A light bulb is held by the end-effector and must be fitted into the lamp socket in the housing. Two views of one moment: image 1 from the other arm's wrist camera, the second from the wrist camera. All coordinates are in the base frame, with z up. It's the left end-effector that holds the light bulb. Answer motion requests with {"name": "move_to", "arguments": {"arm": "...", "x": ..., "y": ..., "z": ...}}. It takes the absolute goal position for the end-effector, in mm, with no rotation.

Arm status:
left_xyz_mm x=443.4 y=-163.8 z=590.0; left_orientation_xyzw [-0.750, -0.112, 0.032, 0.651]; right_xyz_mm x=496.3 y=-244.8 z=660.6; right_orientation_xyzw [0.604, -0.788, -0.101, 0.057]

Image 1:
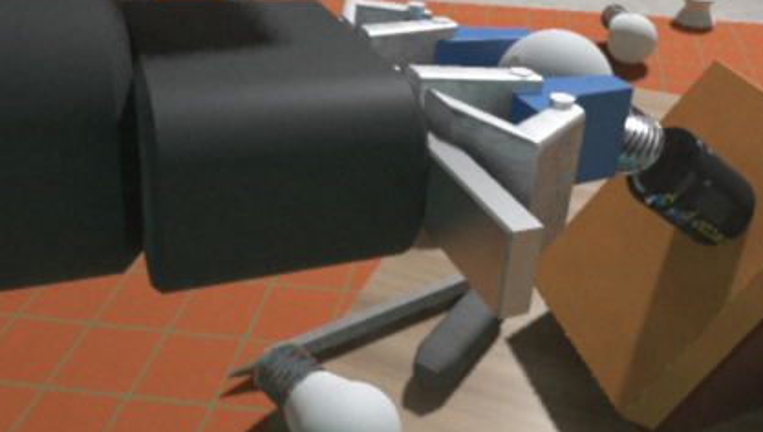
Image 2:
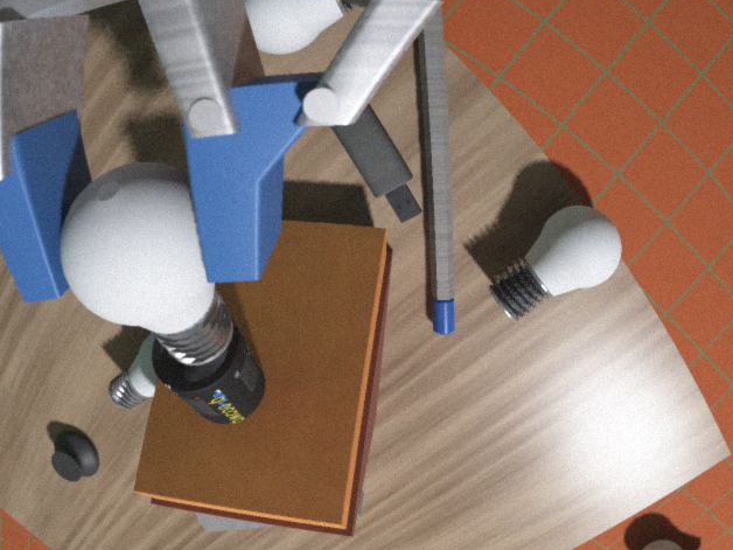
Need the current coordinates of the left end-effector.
x=443.4 y=-163.8 z=590.0
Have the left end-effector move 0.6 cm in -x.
{"name": "move_to", "arguments": {"arm": "left", "x": 437.4, "y": -163.8, "z": 590.0}}
